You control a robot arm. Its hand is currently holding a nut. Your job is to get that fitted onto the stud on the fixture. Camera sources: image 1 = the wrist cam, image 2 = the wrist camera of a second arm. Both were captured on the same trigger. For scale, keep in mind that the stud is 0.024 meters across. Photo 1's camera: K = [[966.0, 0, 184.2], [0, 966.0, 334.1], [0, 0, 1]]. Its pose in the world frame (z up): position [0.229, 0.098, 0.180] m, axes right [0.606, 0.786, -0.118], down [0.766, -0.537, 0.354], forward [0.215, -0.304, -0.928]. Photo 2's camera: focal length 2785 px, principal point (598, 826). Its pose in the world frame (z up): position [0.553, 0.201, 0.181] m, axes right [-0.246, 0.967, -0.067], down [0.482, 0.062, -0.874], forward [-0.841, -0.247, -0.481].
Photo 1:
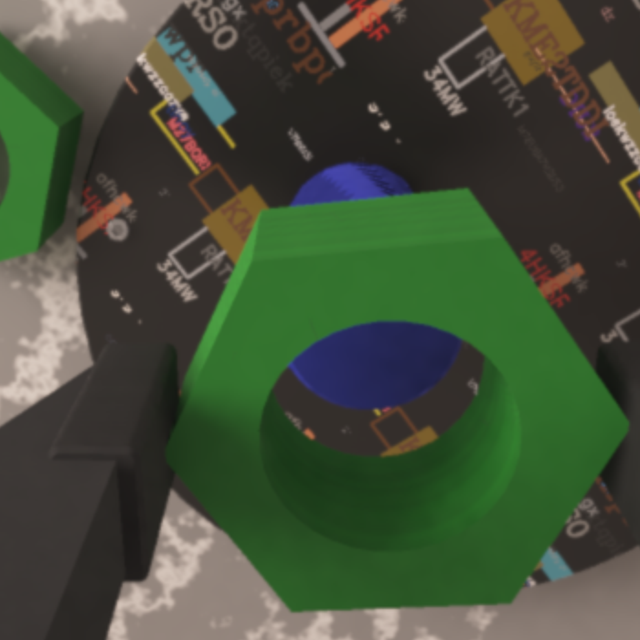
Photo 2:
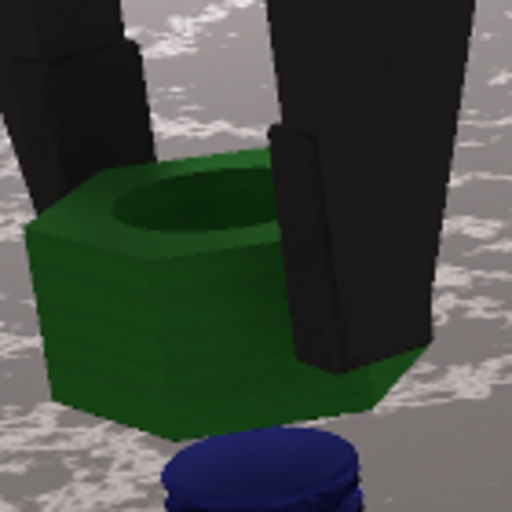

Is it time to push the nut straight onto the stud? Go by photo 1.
Yes. It's lined up and straight, so push it straight on.

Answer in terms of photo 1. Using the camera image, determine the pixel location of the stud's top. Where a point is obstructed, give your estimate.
(371, 329)

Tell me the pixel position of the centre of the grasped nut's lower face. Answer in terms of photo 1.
(374, 361)

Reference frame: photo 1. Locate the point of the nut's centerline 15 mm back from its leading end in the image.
(383, 417)

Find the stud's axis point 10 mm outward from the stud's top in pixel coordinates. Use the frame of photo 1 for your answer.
(376, 359)

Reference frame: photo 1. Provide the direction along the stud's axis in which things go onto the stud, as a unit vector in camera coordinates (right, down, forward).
[0.12, -0.35, 0.93]

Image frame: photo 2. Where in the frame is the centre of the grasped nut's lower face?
(245, 372)

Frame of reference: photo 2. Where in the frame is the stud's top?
(258, 459)

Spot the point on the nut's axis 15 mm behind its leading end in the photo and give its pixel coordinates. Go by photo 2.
(228, 245)

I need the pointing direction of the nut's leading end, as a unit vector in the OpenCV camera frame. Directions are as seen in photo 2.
[0.07, 0.87, 0.48]

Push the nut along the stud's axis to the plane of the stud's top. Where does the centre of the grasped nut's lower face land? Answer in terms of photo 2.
(257, 459)

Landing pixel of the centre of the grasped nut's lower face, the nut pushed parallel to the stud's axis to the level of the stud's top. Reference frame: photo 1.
(368, 329)
